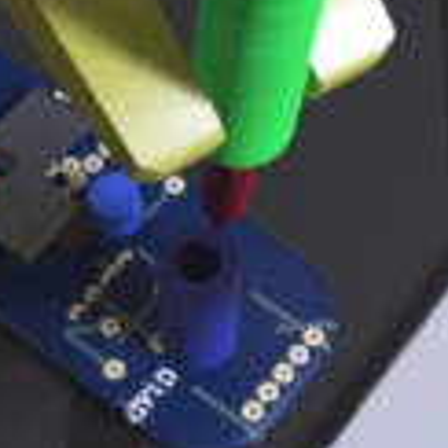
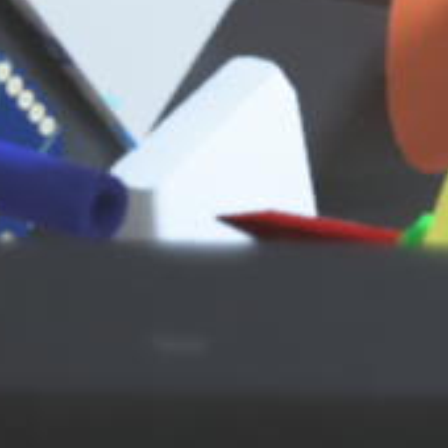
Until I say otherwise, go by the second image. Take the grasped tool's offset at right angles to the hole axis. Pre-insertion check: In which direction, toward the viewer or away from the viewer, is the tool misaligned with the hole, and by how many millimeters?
Away from the viewer, 2.0 mm
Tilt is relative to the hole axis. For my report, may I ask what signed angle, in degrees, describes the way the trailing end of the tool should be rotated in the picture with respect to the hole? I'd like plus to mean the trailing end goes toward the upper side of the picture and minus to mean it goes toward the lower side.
-5°
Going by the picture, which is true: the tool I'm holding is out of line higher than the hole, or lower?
higher
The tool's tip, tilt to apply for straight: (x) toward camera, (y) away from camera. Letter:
y
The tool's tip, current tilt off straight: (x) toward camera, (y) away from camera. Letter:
x
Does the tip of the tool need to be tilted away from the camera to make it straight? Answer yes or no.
yes
